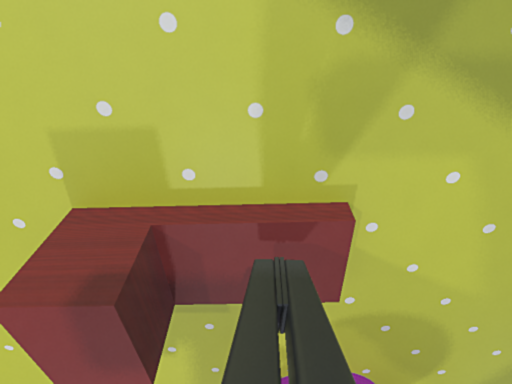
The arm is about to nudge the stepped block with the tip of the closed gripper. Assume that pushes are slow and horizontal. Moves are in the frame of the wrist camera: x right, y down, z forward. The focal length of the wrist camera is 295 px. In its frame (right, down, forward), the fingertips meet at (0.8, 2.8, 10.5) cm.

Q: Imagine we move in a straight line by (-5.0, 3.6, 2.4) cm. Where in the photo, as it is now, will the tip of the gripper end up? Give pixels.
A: (158, 337)

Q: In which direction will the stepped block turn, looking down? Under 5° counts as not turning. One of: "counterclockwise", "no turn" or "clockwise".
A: clockwise

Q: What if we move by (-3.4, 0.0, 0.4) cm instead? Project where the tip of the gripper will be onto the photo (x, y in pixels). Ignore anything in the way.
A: (185, 268)

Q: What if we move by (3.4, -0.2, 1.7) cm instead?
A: (358, 254)
